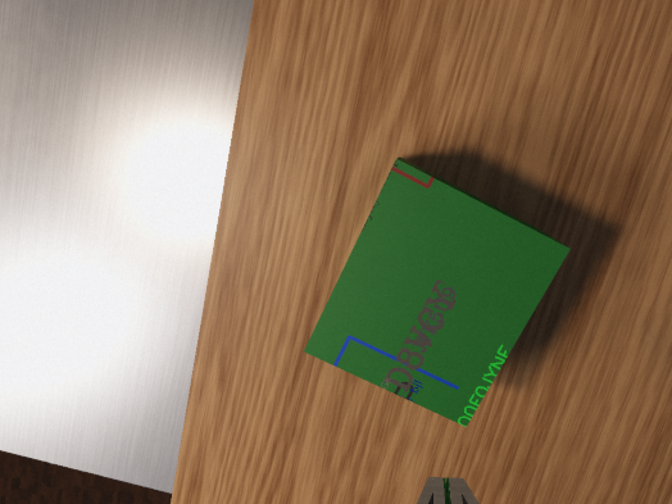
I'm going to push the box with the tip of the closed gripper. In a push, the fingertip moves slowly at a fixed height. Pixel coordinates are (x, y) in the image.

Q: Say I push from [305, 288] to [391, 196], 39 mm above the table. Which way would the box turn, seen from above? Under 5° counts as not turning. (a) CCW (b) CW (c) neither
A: b
